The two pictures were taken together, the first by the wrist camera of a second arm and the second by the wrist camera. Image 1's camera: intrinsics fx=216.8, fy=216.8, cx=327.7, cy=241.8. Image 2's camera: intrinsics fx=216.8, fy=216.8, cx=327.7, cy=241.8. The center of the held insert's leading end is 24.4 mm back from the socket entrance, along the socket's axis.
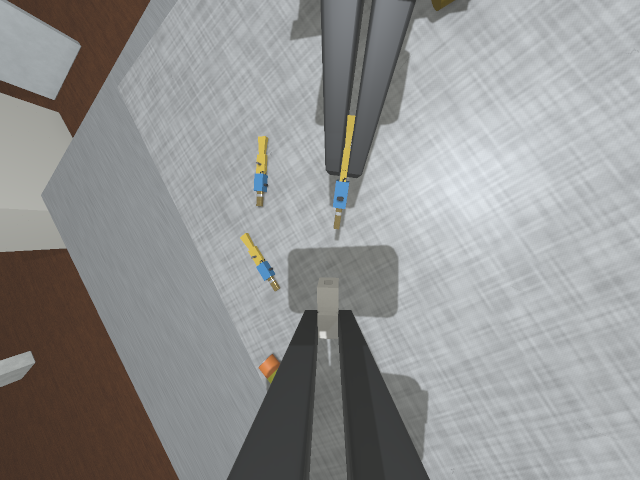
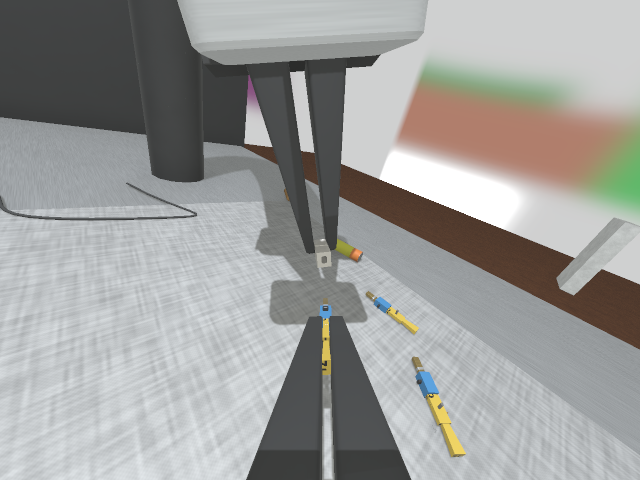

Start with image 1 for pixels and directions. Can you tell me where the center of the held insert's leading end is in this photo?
[336, 227]
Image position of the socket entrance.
[328, 282]
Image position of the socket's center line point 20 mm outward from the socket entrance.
[328, 243]
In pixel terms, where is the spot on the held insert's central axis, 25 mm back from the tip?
[342, 181]
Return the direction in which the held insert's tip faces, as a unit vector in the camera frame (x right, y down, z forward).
[-0.12, 0.92, 0.37]
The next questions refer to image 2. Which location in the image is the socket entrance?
[324, 259]
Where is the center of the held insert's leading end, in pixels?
[325, 301]
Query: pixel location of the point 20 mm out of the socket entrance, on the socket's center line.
[328, 272]
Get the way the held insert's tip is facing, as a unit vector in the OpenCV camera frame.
[-0.02, -0.23, 0.97]
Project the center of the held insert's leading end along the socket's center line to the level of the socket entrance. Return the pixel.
[321, 282]
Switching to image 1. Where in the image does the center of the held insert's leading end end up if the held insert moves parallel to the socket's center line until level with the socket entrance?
[336, 269]
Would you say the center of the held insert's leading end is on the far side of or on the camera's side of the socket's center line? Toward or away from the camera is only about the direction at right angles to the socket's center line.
far side
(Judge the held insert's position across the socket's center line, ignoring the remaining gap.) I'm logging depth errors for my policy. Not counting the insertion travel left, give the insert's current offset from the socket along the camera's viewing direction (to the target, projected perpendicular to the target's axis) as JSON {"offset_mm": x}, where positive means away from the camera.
{"offset_mm": 18.2}
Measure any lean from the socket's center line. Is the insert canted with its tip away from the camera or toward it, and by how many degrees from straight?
Tip away from the camera, 7°
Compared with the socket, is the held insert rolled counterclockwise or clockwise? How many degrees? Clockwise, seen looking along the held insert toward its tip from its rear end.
Can't tell exactly from this view: probably between 27° clockwise and 11° counterclockwise. A closer look or another angle would help.
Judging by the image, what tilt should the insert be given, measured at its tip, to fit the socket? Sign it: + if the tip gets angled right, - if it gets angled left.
7°
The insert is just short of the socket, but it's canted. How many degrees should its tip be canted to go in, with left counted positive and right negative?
-7°
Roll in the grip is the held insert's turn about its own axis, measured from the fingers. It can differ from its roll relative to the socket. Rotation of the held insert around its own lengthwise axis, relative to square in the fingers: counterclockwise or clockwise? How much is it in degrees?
Can't tell exactly from this view: somewhere between 29° clockwise and 9° counterclockwise. A closer look or another angle would help.
